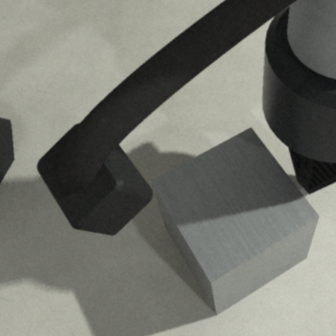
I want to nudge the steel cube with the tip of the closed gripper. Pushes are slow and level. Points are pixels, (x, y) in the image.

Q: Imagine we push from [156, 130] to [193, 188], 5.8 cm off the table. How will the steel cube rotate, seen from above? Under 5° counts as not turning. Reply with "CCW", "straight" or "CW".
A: CCW
